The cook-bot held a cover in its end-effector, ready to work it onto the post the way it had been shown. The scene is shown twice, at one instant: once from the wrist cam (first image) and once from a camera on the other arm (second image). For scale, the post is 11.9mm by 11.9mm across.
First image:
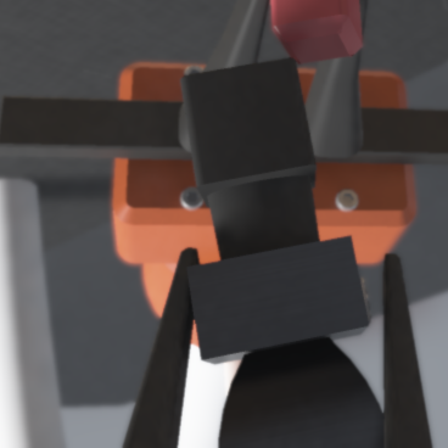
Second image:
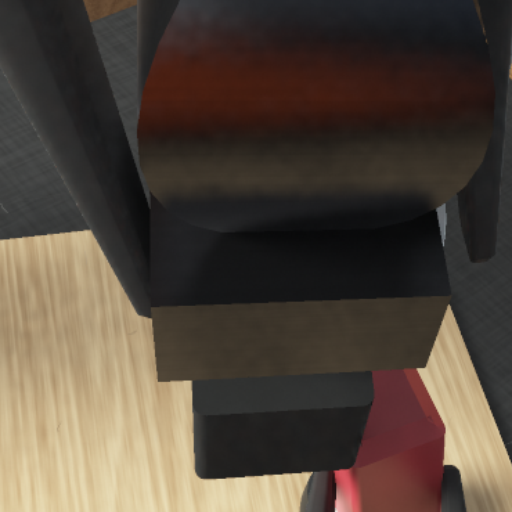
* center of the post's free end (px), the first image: (319, 49)
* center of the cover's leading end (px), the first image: (241, 83)
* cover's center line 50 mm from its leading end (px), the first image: (301, 426)
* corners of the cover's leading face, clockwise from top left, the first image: (178, 75), (295, 55), (296, 91), (192, 109)
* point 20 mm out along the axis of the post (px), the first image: (326, 172)
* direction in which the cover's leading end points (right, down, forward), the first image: [-0.20, -0.94, 0.28]
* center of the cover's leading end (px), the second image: (271, 402)
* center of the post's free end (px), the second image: (381, 401)
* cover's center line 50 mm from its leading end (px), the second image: (305, 100)
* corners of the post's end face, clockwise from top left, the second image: (330, 383), (402, 358), (432, 419), (358, 447)
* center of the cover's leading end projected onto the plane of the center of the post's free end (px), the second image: (276, 424)
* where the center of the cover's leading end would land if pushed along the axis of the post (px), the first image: (240, 56)

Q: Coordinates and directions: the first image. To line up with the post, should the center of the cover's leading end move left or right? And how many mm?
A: right, 12.0 mm

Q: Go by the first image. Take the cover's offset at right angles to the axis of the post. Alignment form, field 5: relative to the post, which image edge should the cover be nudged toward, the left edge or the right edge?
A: Right edge

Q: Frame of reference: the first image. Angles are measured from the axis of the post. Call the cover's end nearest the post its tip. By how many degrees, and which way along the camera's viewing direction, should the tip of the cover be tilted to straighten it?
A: 7° away from the camera

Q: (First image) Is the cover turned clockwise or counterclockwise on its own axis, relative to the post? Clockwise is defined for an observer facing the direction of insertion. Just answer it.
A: clockwise

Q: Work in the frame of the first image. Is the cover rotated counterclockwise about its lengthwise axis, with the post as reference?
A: no

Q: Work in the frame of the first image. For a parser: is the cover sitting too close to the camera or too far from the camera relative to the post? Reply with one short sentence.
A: It is too far from the camera.

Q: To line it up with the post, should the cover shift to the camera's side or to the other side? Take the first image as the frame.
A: the camera's side
